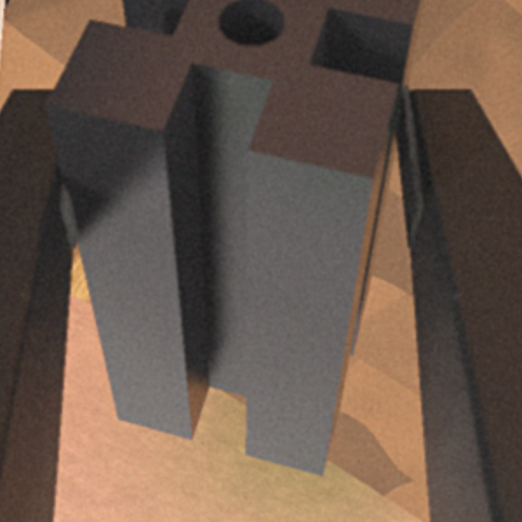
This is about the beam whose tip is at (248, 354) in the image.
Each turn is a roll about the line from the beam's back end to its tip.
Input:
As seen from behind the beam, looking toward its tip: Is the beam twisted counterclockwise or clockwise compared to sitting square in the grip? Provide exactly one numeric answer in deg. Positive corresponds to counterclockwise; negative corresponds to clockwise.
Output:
-16.0
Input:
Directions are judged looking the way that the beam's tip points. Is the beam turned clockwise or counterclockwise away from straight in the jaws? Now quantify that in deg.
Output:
16.0° clockwise
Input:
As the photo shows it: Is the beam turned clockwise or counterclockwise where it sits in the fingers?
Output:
clockwise
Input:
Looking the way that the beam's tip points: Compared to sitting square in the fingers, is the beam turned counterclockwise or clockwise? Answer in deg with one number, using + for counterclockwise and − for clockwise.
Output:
-16.0
